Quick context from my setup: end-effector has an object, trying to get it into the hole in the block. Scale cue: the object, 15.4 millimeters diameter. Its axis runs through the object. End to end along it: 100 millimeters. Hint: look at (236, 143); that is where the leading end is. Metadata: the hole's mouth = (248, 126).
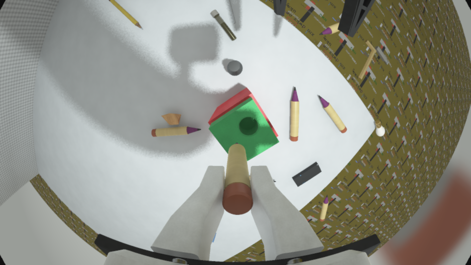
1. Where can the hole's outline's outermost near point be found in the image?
(247, 117)
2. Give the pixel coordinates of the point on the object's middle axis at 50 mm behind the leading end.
(237, 163)
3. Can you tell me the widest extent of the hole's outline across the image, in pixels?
19 px
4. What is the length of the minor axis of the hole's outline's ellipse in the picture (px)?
18 px
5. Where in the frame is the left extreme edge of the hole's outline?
(239, 127)
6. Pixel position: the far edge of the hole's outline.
(249, 135)
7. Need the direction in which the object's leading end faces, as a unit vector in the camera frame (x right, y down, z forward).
[0.00, -0.24, 0.97]
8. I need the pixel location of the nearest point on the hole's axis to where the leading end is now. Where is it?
(249, 129)
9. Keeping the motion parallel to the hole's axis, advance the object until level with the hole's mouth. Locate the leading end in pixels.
(236, 140)
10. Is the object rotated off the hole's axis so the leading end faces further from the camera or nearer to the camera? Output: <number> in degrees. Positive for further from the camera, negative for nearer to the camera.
5
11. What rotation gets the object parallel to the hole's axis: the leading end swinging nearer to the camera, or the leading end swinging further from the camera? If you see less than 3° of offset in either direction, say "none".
Nearer
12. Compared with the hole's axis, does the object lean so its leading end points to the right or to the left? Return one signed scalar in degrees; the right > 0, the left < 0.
-1
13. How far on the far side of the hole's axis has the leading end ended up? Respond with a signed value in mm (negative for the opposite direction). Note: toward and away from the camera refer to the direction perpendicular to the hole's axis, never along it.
14
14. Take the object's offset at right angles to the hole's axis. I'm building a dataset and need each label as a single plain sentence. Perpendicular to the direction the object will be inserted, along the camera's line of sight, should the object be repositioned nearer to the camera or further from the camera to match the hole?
It should be repositioned nearer to the camera.
